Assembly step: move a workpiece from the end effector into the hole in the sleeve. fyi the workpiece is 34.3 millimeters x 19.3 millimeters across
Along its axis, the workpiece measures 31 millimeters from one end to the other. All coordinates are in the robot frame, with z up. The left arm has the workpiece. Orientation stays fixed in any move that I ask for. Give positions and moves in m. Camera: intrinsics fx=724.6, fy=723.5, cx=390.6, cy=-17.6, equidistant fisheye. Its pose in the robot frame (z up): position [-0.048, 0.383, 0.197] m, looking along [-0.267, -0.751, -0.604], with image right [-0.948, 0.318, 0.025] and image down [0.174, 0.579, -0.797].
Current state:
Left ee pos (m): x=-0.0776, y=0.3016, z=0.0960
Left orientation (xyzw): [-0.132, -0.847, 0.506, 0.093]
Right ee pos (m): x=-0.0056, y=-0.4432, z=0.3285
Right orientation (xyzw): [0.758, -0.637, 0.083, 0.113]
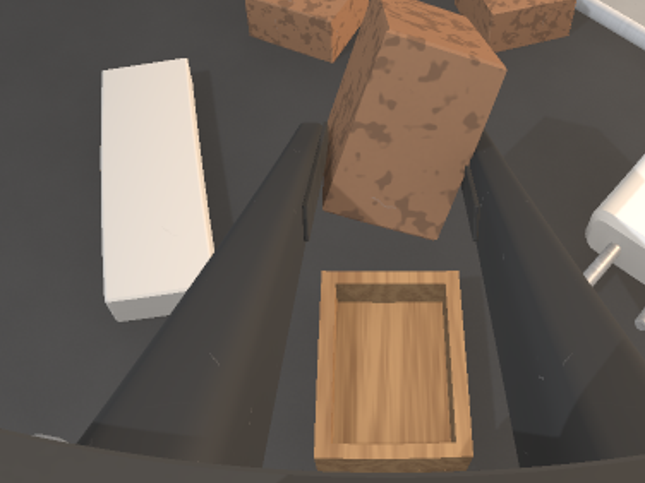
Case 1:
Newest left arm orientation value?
[-0.132, -0.847, 0.506, 0.093]

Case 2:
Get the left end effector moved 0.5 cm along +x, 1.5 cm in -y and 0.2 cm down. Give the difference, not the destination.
x=0.0050, y=-0.0150, z=-0.0020
